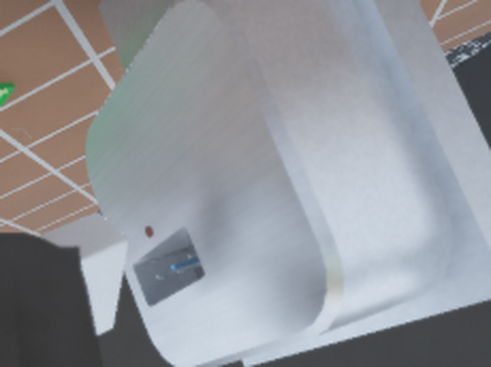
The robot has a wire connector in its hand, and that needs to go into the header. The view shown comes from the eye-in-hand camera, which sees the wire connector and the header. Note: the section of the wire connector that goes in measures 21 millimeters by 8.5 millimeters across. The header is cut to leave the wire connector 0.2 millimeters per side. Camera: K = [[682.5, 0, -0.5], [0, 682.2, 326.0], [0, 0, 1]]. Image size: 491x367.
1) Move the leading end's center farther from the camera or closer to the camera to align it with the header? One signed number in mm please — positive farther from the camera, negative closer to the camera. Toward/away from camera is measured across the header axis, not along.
-0.3

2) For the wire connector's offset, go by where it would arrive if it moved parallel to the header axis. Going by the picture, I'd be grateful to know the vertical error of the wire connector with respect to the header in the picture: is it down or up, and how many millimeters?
Up, 2.7 mm

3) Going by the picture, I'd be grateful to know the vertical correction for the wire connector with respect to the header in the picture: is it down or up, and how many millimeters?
Down, 2.7 mm

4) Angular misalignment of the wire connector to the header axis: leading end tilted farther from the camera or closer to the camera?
Farther

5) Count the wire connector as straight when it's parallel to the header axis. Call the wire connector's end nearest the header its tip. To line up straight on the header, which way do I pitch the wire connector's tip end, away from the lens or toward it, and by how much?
Toward the lens, 5°

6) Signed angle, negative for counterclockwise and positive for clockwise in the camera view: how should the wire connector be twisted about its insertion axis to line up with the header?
32°

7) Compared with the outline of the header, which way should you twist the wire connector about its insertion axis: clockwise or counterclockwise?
Twist it clockwise.

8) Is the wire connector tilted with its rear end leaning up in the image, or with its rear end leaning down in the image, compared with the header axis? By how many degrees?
7 deg down

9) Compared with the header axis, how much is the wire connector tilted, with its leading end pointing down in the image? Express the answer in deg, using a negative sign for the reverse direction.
-7

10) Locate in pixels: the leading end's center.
[105, 272]

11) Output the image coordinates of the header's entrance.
[165, 269]

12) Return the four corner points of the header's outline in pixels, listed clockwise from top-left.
[131, 264], [185, 224], [206, 276], [148, 308]

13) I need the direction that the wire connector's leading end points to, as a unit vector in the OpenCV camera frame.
[0.85, -0.39, 0.35]

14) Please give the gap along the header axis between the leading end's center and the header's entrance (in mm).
10.8

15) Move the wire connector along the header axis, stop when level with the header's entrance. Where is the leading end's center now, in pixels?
[160, 255]

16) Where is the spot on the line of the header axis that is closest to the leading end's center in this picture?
[111, 287]
